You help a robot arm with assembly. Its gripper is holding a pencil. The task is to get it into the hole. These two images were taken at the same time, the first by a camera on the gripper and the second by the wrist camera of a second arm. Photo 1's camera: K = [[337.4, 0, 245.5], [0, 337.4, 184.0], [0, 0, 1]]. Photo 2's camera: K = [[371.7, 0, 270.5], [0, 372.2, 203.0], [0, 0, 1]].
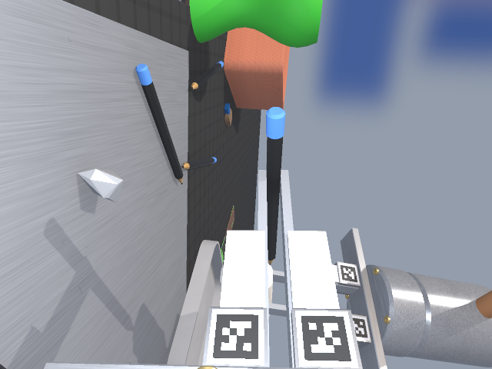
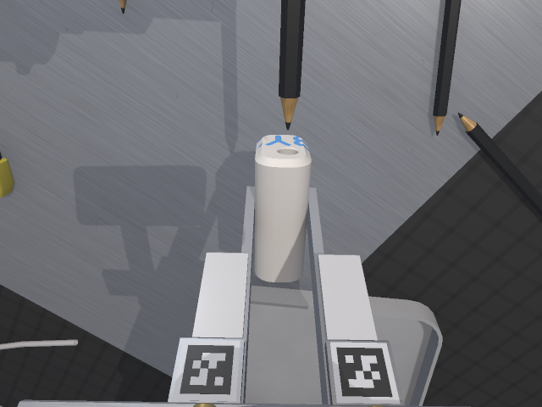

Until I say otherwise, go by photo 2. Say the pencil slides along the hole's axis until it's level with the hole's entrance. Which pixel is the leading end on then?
(286, 159)
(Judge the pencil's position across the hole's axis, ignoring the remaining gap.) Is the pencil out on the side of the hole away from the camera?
No
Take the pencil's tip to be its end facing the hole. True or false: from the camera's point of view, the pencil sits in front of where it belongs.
True
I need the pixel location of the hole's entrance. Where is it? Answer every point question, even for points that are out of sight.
(287, 150)
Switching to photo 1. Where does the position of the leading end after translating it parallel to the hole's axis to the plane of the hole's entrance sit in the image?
(269, 272)
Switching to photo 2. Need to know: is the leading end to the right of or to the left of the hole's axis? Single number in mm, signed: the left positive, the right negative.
0.4
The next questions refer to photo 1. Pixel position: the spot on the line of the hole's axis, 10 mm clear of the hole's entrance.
(255, 263)
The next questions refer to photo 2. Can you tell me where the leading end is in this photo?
(287, 129)
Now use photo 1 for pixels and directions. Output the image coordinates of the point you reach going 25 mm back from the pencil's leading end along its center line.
(270, 242)
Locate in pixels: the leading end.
(269, 264)
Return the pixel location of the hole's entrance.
(256, 271)
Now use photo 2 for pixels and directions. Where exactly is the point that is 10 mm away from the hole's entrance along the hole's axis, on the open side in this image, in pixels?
(289, 124)
